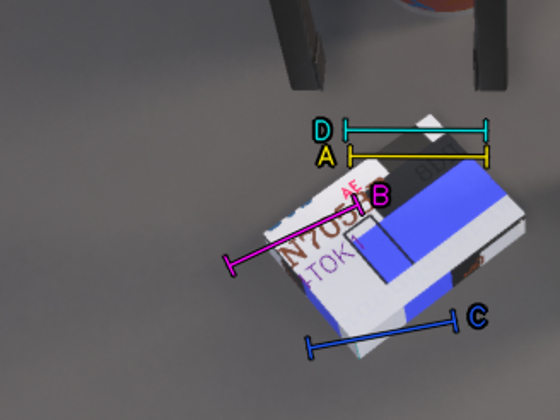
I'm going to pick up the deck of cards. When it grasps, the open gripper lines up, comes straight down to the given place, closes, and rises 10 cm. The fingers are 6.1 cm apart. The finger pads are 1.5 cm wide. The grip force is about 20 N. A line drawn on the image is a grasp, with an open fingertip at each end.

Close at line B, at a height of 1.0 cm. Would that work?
No
